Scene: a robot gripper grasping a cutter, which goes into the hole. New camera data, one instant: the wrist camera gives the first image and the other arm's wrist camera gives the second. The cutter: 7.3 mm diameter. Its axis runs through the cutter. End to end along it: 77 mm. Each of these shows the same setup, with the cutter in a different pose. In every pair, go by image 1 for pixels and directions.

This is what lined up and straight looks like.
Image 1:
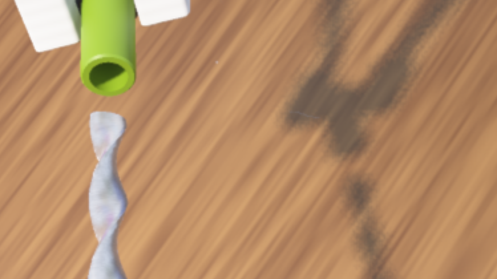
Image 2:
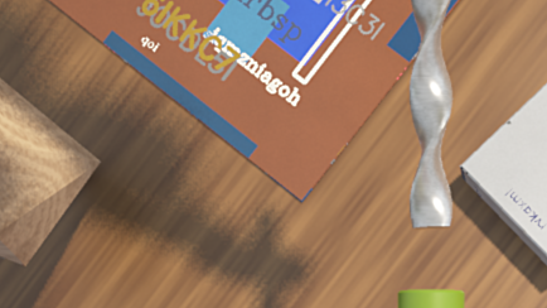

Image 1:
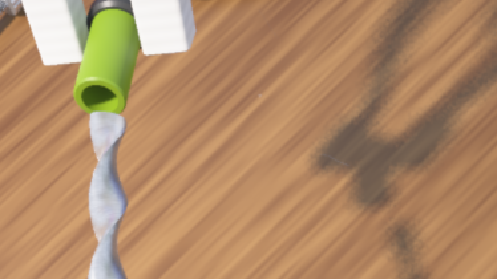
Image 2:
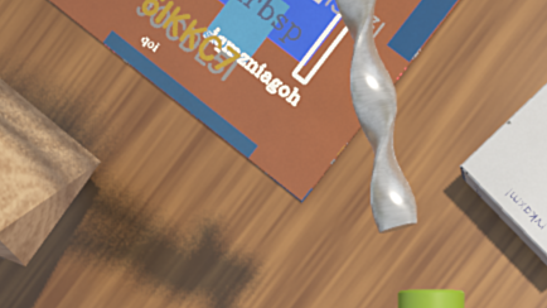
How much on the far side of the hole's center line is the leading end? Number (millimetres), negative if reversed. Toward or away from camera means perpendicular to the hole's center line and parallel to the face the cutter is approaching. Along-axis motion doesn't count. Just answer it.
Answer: -7
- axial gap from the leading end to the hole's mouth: 10 mm
